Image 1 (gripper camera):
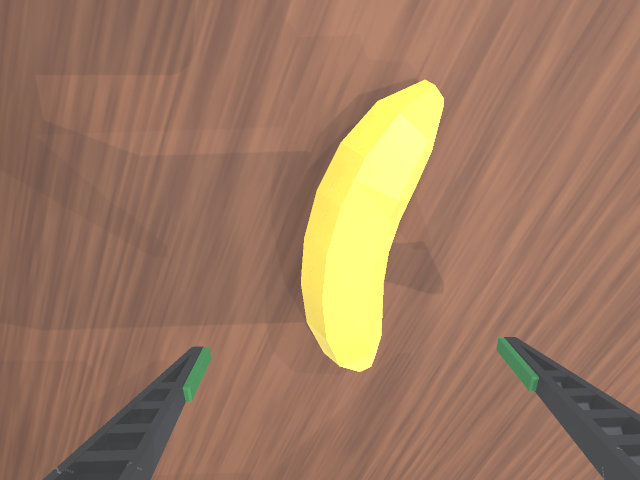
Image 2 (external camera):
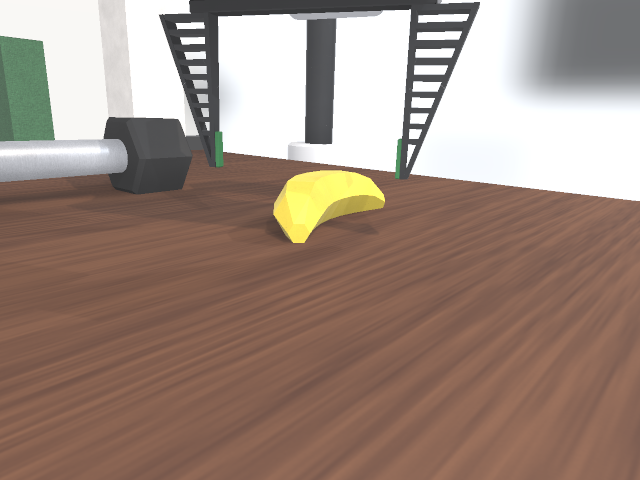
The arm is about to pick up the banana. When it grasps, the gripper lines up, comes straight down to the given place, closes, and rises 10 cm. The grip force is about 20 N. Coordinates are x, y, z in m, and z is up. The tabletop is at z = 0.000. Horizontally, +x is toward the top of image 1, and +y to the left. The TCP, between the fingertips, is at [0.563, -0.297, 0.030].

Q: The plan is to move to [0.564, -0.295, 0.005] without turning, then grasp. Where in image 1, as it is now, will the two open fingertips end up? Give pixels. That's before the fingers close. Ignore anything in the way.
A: [222, 310] and [458, 303]

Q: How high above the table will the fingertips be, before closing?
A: 0.005 m

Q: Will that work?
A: Yes
